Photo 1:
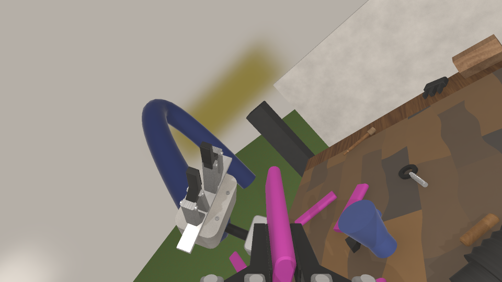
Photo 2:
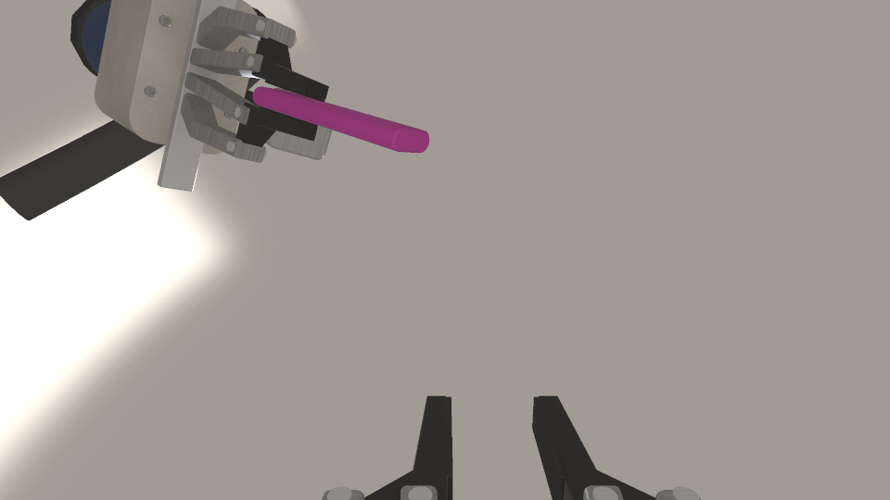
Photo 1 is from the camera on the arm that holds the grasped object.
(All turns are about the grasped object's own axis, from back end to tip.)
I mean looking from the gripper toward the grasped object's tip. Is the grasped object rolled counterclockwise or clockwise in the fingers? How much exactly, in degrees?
Clockwise, 9°

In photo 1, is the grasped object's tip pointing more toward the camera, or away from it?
Away

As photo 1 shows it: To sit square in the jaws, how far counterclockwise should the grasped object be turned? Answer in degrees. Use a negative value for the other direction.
9
